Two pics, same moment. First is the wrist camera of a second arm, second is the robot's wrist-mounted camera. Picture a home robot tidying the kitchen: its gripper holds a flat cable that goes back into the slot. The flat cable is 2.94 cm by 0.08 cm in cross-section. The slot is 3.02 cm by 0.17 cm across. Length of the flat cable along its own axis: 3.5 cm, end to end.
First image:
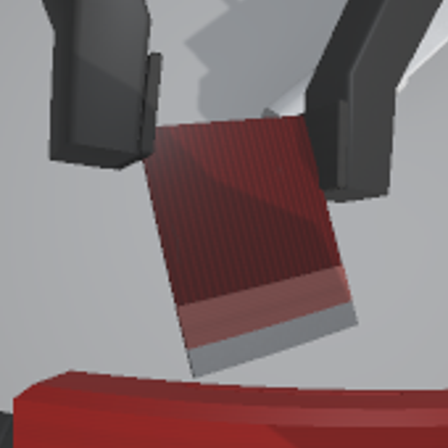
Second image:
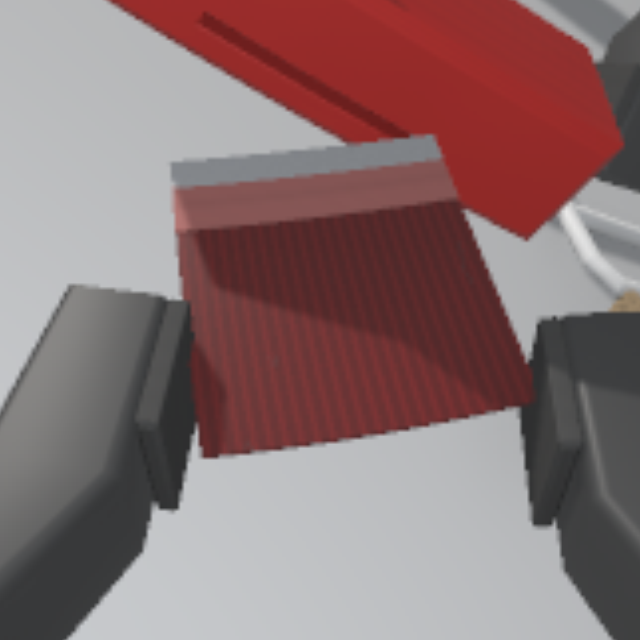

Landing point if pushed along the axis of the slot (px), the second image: [308, 124]
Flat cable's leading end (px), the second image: [303, 152]
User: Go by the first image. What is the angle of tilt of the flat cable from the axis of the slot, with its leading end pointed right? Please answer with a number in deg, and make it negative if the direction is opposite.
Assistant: 17
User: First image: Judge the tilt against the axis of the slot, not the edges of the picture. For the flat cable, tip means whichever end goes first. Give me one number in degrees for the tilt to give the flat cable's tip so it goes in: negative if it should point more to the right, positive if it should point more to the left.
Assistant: +17°
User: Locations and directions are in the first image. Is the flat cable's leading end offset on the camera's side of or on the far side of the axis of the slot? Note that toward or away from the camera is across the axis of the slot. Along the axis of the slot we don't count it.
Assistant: Far side
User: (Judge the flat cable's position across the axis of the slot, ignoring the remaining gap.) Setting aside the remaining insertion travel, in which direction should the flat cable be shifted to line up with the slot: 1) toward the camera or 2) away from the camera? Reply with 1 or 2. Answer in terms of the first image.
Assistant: 1
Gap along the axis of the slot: 5.4 mm
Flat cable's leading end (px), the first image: [282, 350]
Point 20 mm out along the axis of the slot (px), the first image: [300, 250]
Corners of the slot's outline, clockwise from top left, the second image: [205, 14], [430, 147], [422, 156], [198, 24]
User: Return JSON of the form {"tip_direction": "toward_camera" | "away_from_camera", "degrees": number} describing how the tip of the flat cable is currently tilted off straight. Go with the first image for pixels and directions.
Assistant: {"tip_direction": "away_from_camera", "degrees": 2}
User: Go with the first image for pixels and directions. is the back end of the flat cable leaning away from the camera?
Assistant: no
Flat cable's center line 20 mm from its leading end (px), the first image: [249, 219]
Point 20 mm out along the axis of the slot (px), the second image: [300, 202]
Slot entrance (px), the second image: [317, 89]
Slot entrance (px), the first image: [294, 392]
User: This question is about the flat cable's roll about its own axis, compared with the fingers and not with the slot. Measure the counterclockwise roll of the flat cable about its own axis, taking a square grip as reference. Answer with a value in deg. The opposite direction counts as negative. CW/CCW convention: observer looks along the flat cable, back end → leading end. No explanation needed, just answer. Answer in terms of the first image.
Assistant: -1
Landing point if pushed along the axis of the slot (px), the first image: [280, 386]
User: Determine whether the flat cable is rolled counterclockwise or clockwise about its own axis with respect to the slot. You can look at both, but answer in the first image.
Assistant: Counterclockwise
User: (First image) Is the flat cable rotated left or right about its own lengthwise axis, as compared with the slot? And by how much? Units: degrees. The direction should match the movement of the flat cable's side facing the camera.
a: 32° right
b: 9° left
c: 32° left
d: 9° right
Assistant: a
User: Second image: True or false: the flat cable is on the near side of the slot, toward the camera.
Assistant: False
